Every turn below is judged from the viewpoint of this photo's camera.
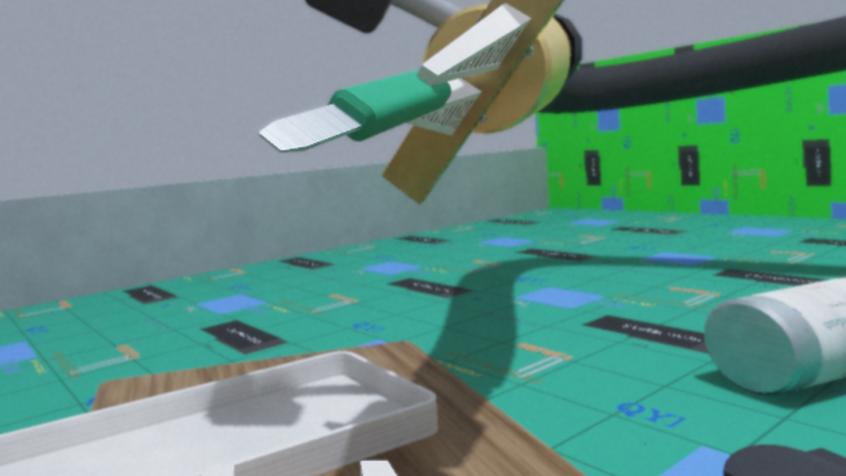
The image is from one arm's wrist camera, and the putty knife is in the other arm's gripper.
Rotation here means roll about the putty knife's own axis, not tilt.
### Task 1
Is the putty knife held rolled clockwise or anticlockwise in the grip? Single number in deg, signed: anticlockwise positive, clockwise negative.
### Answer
0
